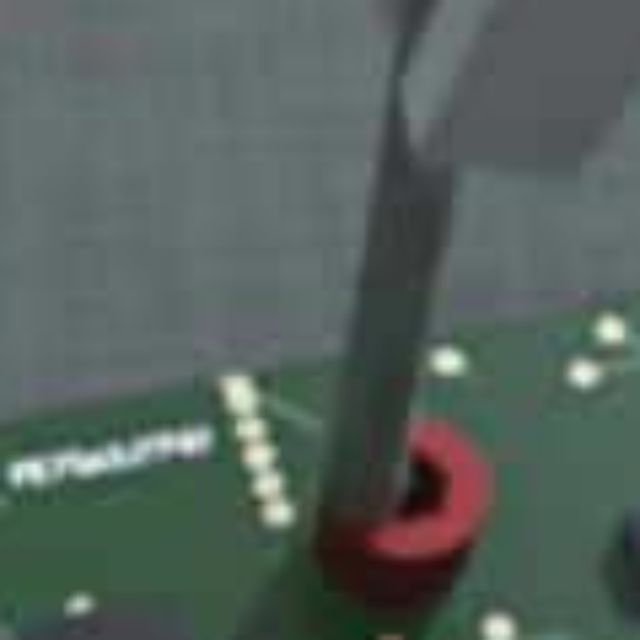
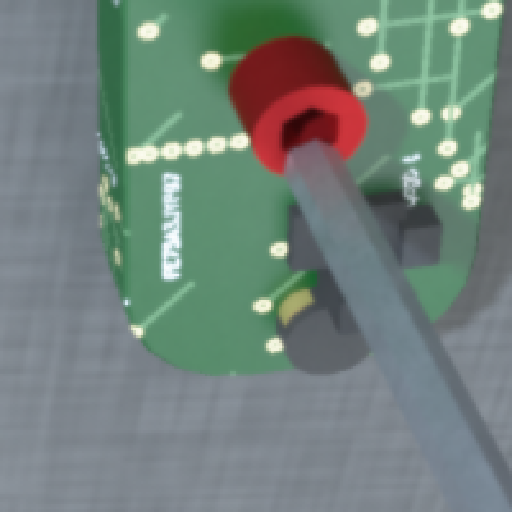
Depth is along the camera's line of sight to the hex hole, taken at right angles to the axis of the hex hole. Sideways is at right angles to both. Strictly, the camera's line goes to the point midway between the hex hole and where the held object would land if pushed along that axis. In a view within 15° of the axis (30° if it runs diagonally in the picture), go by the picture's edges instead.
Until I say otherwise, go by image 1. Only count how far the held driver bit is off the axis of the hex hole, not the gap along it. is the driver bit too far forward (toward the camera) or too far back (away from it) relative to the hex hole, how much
too far forward, 1 mm
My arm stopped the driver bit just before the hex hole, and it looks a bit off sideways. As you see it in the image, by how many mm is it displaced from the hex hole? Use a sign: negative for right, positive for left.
+2 mm
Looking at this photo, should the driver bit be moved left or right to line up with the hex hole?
It should be moved right.
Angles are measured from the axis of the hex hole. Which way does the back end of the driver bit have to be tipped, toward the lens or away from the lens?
Away from the lens
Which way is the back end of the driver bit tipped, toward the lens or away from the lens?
Toward the lens
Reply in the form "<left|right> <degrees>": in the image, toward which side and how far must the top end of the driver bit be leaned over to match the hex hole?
right 1.5
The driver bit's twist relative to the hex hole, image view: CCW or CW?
CW
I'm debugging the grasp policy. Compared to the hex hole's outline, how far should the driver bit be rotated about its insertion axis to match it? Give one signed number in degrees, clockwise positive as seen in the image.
-8.7°
